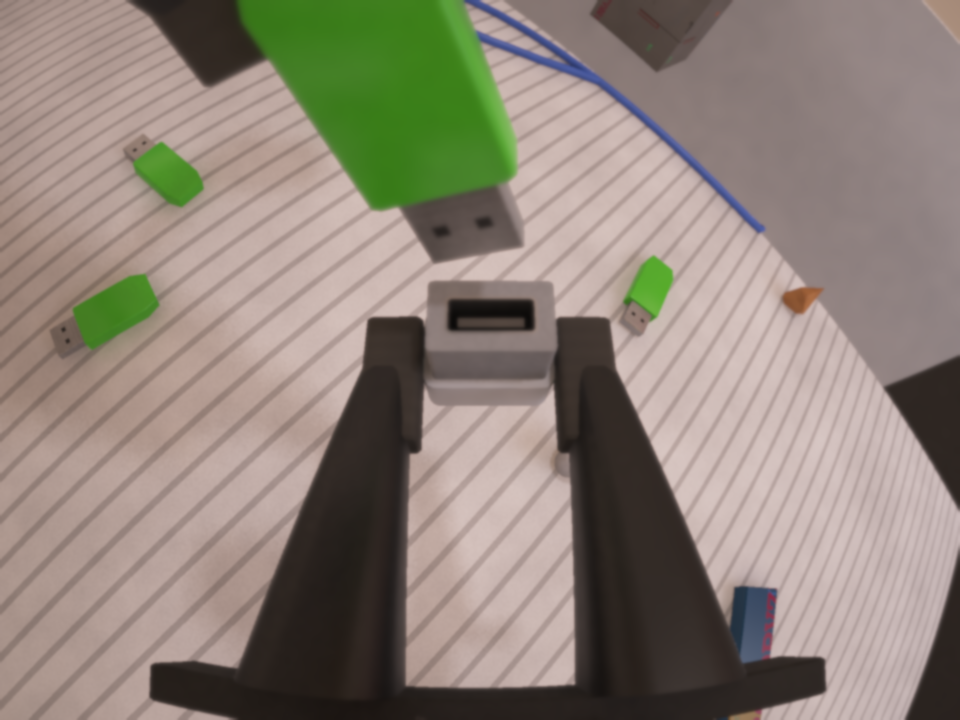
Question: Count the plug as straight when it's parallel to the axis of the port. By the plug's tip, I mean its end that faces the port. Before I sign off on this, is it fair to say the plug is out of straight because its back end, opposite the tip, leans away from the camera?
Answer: Yes

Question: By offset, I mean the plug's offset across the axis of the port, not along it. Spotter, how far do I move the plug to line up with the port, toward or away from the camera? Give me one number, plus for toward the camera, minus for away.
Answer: +4.0 mm

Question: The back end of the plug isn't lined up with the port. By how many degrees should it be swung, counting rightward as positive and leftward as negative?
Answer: +19°

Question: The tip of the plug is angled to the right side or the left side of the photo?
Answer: It is angled to the right side.

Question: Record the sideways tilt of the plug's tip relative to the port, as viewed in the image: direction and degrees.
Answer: Right, 19°

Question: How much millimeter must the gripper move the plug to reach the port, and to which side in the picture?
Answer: 2.0 mm to the right

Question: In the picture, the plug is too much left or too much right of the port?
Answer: Too much left
